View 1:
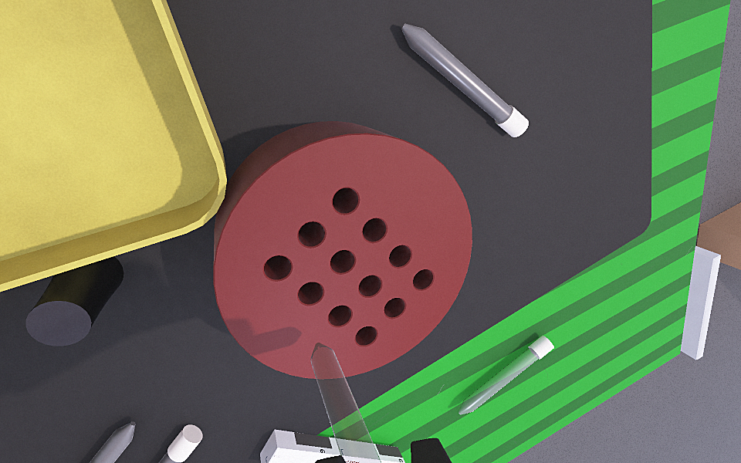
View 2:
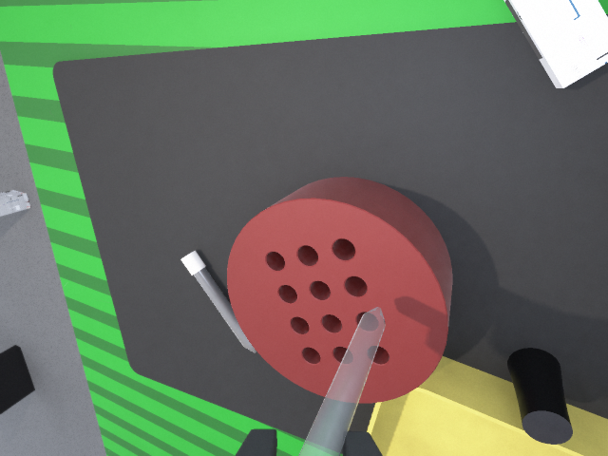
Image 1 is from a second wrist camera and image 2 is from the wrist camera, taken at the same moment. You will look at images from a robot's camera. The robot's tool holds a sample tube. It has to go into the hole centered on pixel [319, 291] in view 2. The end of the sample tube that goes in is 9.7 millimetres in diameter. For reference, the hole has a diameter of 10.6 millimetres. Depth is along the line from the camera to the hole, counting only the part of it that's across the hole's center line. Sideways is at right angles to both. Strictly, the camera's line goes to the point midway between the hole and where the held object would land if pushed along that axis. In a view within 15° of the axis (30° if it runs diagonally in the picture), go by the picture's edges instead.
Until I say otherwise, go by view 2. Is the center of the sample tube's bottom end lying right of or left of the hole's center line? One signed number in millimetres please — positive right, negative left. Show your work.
Tip at (378, 309), hole at (319, 291)
Gap along the axis ≈ 11.2 mm
Pushed straight in, it lands at (384, 295)
Its miss has a component of 57.8 px right
Scale that way ≈ 2.19 px/mm
Offset = 57.8 / 2.19 = 26.4 mm
Answer: +26.4
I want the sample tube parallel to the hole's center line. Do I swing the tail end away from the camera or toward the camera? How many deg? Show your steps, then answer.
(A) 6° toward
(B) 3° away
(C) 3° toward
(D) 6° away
If it were straight, the sample tube would be seen about 36° from end-on
It's seen about 39° from end-on
Its tail end leans 39 - 36 = 3° away from the camera, so its tip points toward the camera
Answer: C
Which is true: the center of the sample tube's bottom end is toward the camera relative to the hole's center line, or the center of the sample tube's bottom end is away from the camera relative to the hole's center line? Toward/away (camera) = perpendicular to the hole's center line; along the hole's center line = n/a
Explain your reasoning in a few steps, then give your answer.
View 2: tip at (378, 309), hole at (319, 291)
View 1: tip at (318, 345), hole at (370, 286)
Let g be the gap along the axis, d the offset away from view 2's camera, and s the offset to the right in view 2
s ≈ 26.4 mm
In view 2 it looks -8.8 mm out along the axis: 0.61 g + 0.78 d - 0.1 s = -8.8
In view 1 it looks 6.6 mm out along the axis: 0.59 g - 0.68 d - 0.43 s = 6.6
Solving: g = 11.2 mm, d = -16.7 mm
Answer: Toward
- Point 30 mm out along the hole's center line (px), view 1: (398, 325)
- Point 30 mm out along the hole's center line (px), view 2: (293, 327)
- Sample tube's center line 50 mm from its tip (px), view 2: (339, 405)
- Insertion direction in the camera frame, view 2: [0.40, -0.35, 0.85]
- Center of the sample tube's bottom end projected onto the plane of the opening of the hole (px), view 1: (312, 329)
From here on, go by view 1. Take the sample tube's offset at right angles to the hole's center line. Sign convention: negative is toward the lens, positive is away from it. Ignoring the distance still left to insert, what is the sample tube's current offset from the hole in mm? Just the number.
4.7
